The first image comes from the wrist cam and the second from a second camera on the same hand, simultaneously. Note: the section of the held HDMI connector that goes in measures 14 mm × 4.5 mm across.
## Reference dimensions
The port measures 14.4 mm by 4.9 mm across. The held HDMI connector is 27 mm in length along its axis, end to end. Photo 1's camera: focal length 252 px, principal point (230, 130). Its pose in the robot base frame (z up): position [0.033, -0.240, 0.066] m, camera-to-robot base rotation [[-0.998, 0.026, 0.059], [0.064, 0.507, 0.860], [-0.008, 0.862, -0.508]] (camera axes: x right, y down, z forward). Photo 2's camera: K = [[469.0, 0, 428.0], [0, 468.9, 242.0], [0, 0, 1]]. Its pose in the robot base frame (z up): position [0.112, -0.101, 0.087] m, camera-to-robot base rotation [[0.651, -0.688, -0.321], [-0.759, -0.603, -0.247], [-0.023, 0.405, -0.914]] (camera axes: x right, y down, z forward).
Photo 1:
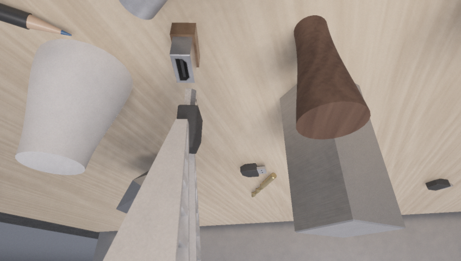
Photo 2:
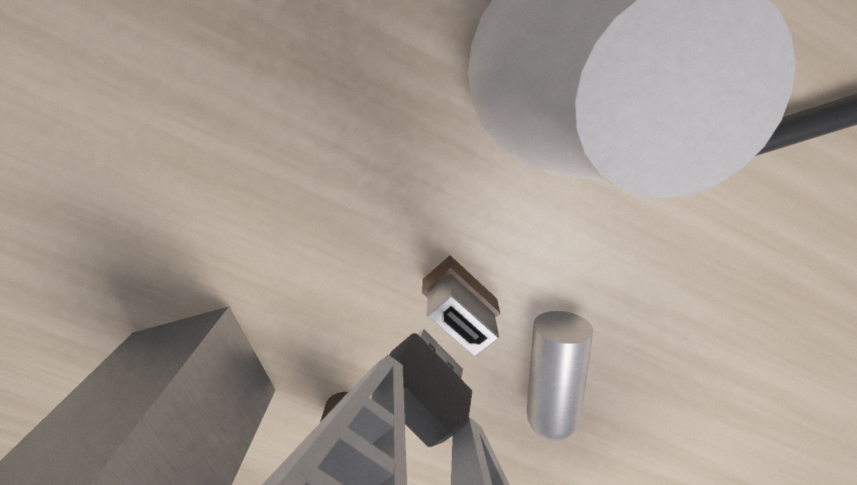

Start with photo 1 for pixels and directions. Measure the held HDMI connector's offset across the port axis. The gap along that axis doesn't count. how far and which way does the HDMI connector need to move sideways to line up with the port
6.0 mm left

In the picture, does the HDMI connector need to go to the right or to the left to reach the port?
It needs to go to the left.

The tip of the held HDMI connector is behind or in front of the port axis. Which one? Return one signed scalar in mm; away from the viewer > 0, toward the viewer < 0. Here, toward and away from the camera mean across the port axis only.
3.4

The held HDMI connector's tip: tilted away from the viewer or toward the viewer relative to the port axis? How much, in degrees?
13° toward

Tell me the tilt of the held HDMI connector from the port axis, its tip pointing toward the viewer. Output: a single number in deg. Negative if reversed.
13

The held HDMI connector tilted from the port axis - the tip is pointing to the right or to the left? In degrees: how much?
1° left
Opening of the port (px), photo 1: (182, 70)
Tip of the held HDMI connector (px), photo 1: (192, 94)
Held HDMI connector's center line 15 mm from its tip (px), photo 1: (190, 125)
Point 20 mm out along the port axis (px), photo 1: (178, 104)
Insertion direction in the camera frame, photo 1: [0.01, -0.86, 0.51]
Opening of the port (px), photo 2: (463, 327)
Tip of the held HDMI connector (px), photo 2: (437, 353)
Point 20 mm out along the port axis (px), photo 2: (467, 377)
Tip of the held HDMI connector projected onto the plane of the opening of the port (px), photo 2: (437, 328)
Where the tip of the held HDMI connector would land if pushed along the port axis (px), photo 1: (194, 77)
